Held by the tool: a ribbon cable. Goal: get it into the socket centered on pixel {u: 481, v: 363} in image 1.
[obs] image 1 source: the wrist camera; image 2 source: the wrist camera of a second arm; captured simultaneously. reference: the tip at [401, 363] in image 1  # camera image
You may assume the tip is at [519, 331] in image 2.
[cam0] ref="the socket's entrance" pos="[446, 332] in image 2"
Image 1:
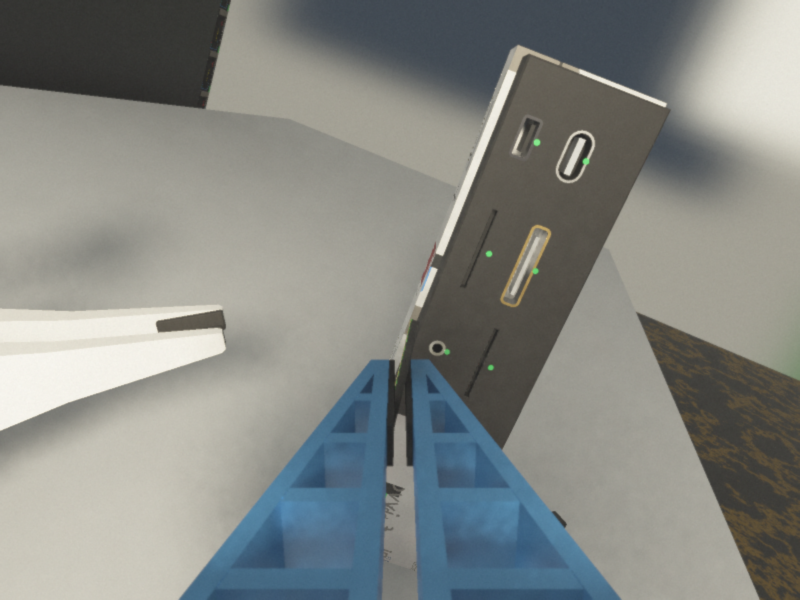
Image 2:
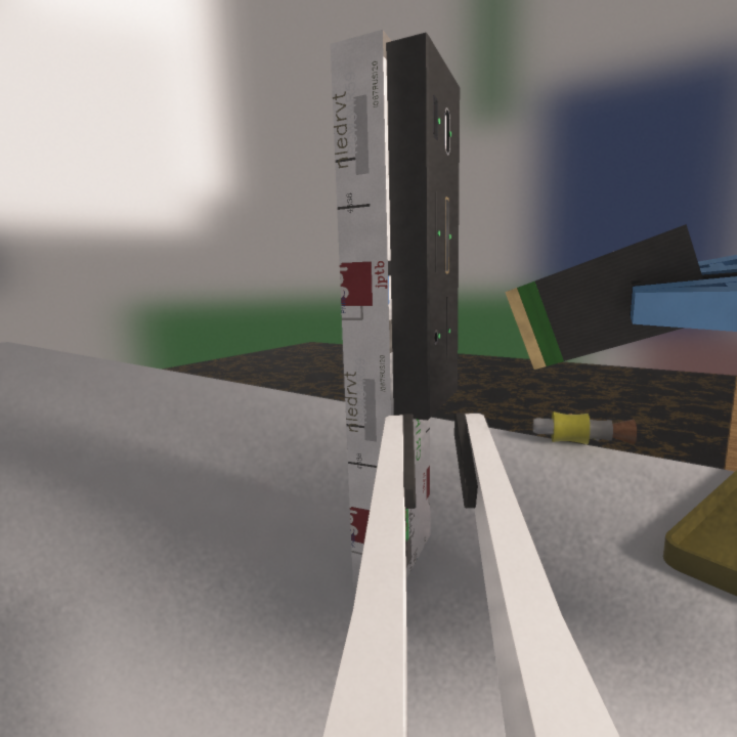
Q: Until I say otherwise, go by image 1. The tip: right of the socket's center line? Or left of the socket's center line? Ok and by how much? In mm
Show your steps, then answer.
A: Tip at [401, 363], socket at [481, 363]
Gap along the axis ≈ 33.7 mm
Pushed straight in, it lands at [406, 324]
Its miss has a component of 73.7 px left
Scale that way ≈ 2.66 px/mm
Offset = 73.7 / 2.66 = 27.7 mm
Answer: Left, 27.7 mm
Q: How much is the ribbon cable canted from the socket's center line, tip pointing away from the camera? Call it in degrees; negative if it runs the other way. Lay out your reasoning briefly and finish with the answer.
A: Tip at [401, 363]
50 mm back along its center line: [404, 381]
If it were straight, that would be at [389, 452]
The difference has a component of 63.4 px closer to the camera
At about 3.74 px/mm, that's 63.4 / 3.74 = 17.0 mm
Its rear end leans asin(17.0 / 50) = 20° that way, so its tip points farther from the camera
Answer: 20
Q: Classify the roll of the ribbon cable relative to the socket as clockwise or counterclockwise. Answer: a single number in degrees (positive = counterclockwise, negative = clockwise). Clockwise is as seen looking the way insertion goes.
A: 7
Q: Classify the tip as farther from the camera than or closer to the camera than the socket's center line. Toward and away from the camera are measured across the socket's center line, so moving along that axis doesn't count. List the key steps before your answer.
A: Image 1: tip at [401, 363], socket at [481, 363]
Image 2: tip at [519, 331], socket at [446, 332]
Let g be the gap along the axis, d the offset away from image 1's camera, and s the offset to the right in image 1
s ≈ -27.7 mm
In image 1 it looks -4.2 mm out along the axis: 0.43 g + 0.89 d + 0.13 s = -4.2
In image 2 it looks 24.9 mm out along the axis: 0.97 g + 0.12 d + 0.21 s = 24.9
Solving: g = 33.8 mm, d = -17.0 mm
Answer: Closer
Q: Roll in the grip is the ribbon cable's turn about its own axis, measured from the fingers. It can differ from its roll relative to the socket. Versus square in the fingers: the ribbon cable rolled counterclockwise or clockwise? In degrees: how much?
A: Clockwise, 13 degrees
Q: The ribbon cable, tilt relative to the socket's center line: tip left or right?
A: Left
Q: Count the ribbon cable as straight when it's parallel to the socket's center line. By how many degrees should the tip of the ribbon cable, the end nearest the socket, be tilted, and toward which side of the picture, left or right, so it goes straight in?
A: 5° to the right
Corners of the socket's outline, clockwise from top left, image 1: [494, 328], [498, 330], [468, 397], [464, 395]
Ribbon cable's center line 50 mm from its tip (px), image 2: [690, 275]
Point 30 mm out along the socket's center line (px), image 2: [518, 333]
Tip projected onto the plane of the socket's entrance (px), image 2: [425, 329]
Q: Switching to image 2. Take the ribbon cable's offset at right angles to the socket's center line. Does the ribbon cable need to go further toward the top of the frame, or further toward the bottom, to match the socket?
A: Further toward the bottom
